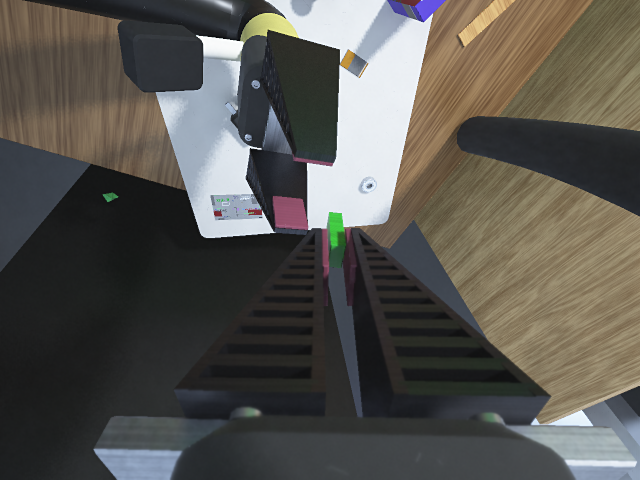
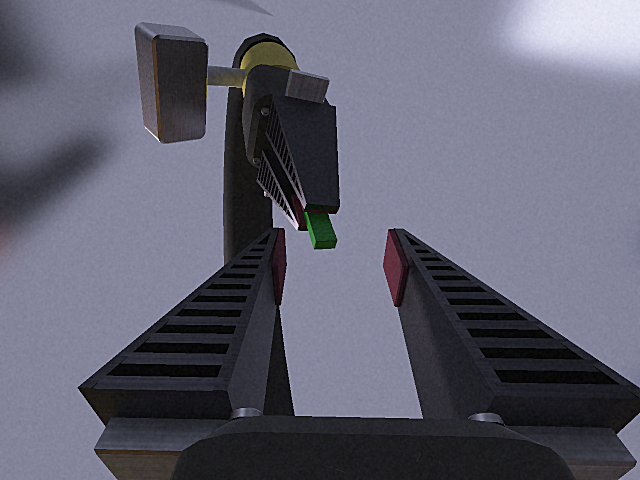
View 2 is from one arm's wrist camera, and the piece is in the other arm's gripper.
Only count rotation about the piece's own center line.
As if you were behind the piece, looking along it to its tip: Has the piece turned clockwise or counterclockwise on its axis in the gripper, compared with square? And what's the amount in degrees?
7 degrees clockwise
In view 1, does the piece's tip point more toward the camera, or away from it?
away
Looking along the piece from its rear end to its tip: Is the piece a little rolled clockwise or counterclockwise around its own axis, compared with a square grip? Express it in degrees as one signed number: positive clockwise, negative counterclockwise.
7
